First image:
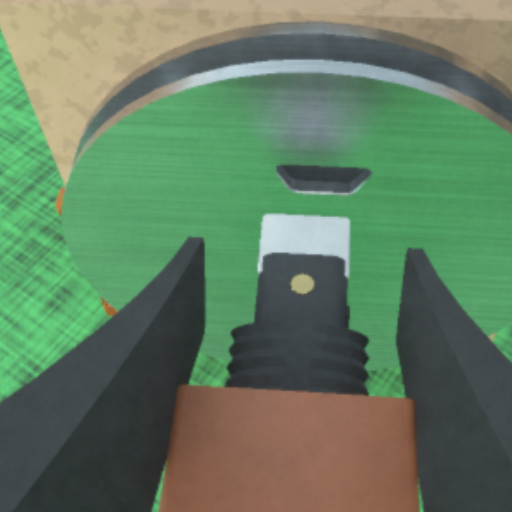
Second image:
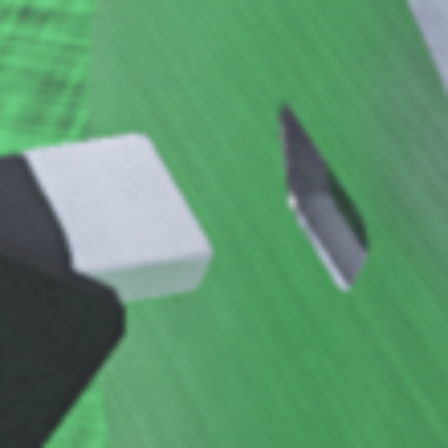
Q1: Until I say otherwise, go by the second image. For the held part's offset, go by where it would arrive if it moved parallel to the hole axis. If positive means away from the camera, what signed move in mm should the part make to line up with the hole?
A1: -2.8 mm
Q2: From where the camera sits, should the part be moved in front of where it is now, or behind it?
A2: in front
